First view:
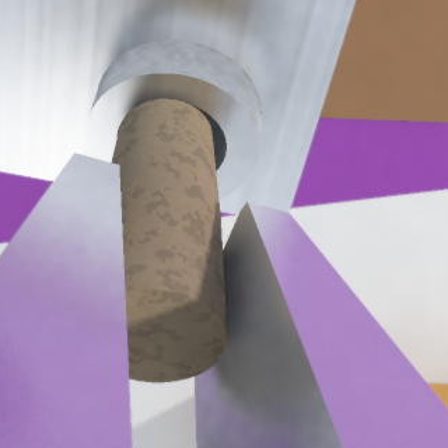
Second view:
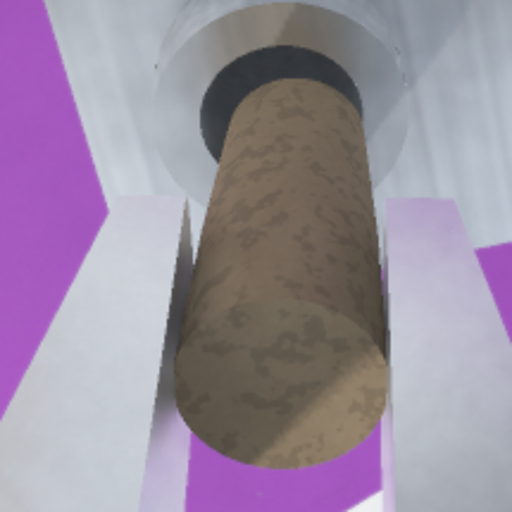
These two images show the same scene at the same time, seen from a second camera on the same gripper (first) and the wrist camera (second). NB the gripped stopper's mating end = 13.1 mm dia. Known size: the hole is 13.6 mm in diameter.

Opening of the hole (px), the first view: (171, 144)
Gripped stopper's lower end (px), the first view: (165, 136)
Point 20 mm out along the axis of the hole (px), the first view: (147, 269)
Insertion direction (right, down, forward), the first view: [0.14, -0.60, 0.79]
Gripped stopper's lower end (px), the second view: (296, 137)
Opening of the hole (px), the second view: (281, 118)
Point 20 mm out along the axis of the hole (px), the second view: (291, 263)
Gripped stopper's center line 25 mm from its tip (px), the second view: (283, 341)
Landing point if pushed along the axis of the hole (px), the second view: (296, 133)
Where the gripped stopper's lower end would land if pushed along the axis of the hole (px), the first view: (166, 132)
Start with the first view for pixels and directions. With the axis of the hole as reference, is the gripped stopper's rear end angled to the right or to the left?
Right
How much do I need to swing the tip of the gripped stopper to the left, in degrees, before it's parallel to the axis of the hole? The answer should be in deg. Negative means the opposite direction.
-4.8
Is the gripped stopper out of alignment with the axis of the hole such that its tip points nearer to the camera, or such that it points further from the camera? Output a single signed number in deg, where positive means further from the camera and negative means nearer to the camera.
0.8
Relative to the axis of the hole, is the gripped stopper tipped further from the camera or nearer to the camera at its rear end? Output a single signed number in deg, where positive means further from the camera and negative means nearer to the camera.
-0.8
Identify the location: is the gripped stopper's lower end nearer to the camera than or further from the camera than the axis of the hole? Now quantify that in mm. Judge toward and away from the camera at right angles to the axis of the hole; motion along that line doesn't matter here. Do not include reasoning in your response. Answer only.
Nearer, 1.7 mm
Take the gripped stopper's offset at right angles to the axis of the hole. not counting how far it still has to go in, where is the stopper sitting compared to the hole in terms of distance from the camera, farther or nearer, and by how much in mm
nearer, 1.7 mm
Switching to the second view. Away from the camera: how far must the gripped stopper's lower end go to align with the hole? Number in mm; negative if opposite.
-1.5
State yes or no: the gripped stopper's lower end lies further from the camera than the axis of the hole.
Yes
